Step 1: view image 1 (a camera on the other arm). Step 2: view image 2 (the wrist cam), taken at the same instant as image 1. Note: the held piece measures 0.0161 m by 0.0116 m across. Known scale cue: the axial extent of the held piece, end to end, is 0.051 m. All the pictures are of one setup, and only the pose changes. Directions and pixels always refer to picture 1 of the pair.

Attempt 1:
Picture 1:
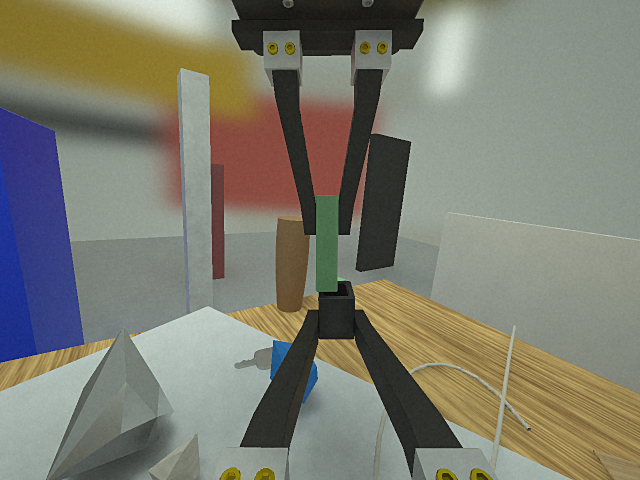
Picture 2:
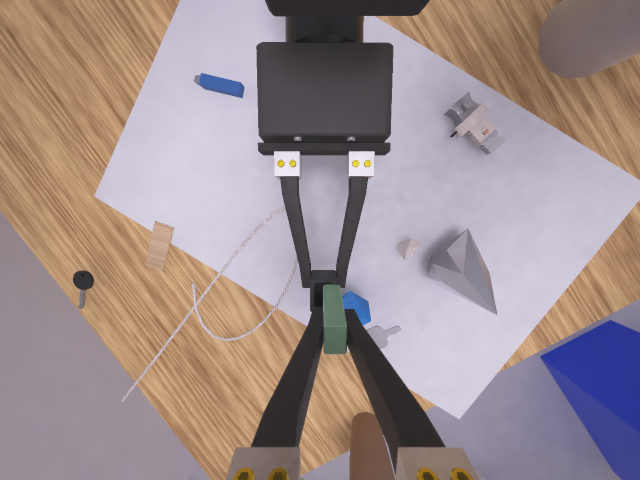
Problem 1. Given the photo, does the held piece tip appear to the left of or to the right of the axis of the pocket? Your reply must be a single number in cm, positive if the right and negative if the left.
-0.52
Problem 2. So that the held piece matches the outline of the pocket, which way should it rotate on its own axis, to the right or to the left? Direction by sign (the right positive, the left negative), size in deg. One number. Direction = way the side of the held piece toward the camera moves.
0
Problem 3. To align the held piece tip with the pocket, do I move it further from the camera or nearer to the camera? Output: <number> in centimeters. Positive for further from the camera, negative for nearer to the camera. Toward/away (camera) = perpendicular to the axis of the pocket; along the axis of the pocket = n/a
0.07
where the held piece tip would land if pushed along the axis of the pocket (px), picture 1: [326, 289]
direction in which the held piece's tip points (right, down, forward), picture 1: [0.00, 0.99, 0.12]
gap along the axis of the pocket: 0.10 cm

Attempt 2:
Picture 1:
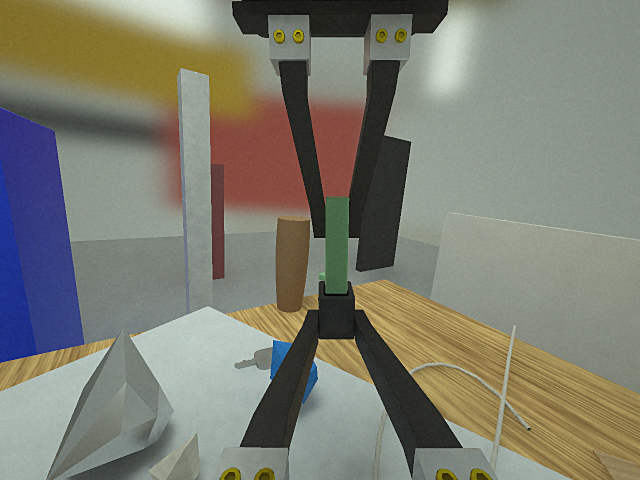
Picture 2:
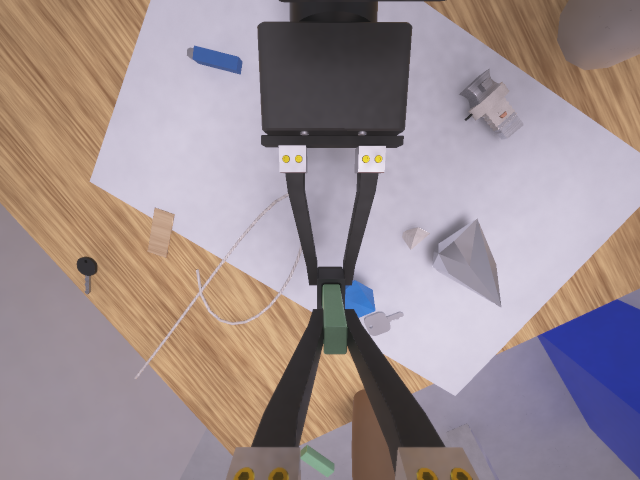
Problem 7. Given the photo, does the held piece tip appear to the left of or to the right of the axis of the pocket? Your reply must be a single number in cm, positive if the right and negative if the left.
0.00
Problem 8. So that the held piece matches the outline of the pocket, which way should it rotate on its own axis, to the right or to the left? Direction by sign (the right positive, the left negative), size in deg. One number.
0
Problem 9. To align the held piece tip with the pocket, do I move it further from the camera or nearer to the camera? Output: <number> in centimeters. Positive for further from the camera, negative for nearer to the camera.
0.00
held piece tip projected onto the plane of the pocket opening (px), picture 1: [335, 288]
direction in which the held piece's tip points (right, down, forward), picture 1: [0.00, 0.97, 0.23]
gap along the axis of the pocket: 0.04 cm
